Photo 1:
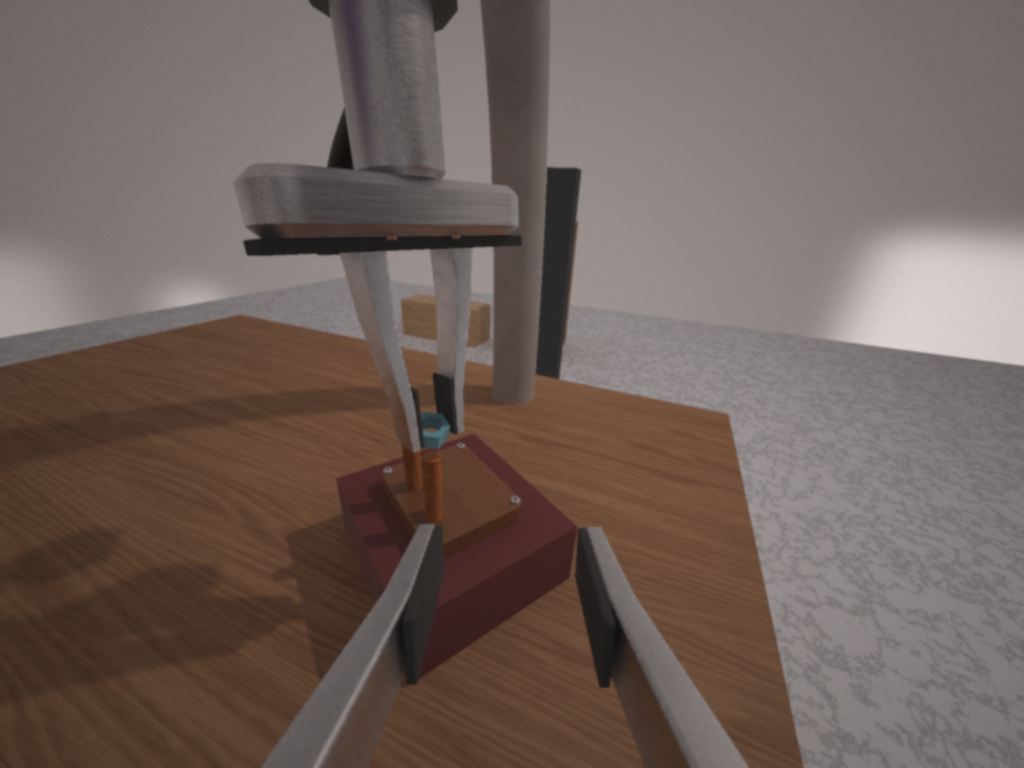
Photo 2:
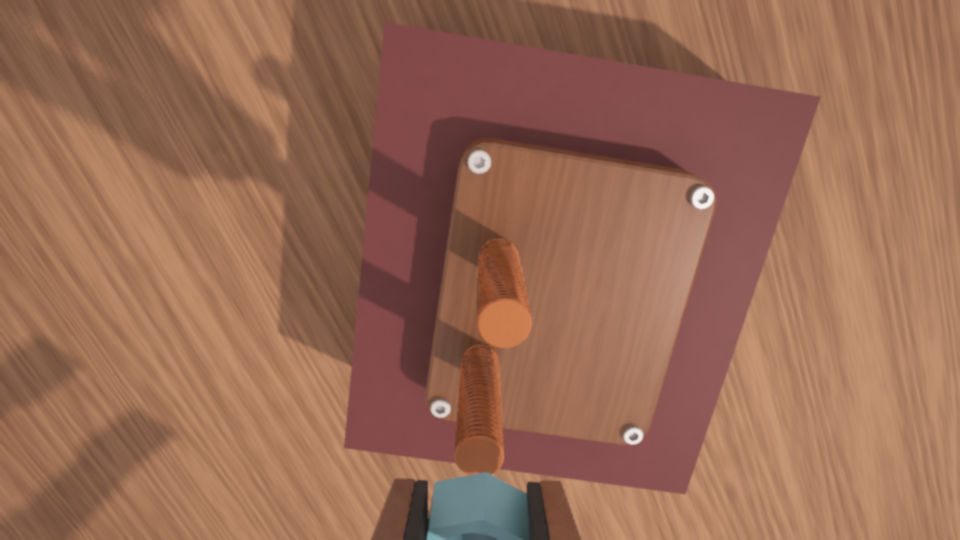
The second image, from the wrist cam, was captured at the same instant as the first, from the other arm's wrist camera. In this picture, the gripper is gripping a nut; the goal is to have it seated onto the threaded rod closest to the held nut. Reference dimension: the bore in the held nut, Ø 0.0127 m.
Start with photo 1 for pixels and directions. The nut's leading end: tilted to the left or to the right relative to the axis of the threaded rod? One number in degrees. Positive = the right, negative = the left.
-6

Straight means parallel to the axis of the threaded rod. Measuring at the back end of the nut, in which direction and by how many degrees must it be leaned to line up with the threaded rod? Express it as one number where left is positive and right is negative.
+6°

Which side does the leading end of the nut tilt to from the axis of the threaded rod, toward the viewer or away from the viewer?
Away

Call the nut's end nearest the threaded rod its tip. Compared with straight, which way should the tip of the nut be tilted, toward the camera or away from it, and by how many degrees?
Toward the camera, 16°
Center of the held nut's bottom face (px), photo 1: (429, 436)
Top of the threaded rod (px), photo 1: (430, 456)
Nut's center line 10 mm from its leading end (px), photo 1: (430, 424)
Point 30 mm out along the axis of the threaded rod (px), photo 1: (428, 413)
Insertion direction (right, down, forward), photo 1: [-0.04, 0.91, 0.42]
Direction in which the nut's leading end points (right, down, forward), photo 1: [-0.21, 0.76, 0.62]
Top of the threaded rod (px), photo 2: (479, 457)
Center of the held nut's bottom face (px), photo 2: (478, 502)
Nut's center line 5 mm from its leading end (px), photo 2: (476, 525)
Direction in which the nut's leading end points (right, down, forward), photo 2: [0.05, -0.58, 0.81]
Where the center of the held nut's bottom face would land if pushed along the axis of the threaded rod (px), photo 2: (478, 457)
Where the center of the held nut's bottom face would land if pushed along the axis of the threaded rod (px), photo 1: (430, 456)

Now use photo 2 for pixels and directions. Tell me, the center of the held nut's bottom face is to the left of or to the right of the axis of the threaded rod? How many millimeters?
Left, 0.1 mm

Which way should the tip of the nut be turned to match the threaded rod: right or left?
Left

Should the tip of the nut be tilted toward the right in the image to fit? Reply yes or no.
no
